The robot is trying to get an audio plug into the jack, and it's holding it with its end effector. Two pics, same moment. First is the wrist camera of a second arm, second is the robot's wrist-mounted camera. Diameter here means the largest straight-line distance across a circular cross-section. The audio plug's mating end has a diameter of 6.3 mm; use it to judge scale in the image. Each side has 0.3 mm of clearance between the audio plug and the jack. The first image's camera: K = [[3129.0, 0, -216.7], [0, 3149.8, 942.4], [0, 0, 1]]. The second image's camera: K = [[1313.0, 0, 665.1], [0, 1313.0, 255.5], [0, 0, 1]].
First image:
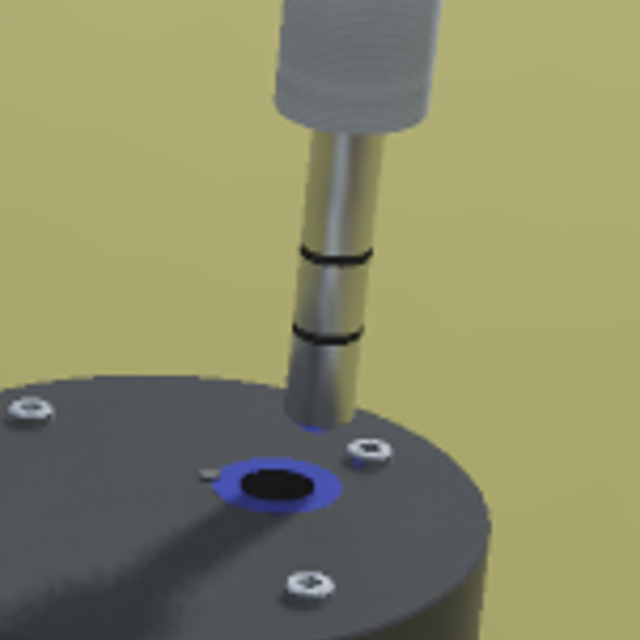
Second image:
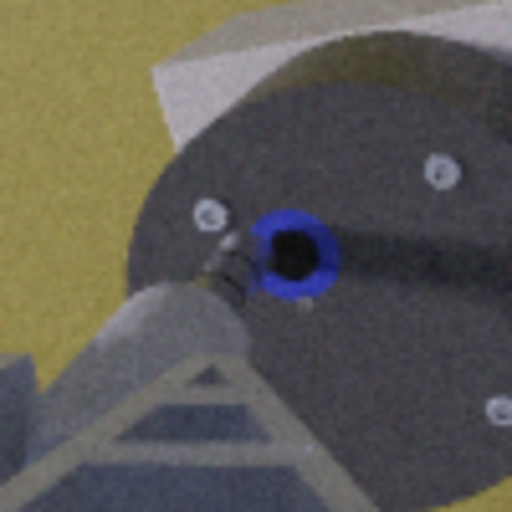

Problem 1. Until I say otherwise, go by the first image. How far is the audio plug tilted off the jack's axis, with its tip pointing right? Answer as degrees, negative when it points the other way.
-1
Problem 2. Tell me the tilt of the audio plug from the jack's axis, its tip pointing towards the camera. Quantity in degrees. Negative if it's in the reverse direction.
-3
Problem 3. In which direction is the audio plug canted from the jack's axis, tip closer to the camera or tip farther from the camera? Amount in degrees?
farther, 3°
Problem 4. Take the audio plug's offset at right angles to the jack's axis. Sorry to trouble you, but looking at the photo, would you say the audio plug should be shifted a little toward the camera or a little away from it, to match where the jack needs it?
toward
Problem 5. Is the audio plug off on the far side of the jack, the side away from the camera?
Yes
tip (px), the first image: (317, 421)
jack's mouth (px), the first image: (276, 485)
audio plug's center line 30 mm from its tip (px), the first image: (351, 105)
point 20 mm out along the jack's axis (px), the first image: (291, 278)
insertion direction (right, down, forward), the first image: [0.02, 0.84, 0.55]
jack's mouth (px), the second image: (292, 255)
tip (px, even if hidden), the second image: (249, 254)
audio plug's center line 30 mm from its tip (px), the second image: (180, 347)
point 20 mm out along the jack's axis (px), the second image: (249, 318)
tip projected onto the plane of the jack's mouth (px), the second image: (260, 239)
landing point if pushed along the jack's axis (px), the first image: (313, 475)
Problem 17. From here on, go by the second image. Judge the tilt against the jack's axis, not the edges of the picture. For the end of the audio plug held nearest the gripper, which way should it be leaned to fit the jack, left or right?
left
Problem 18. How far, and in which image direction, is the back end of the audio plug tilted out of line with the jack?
2° to the right
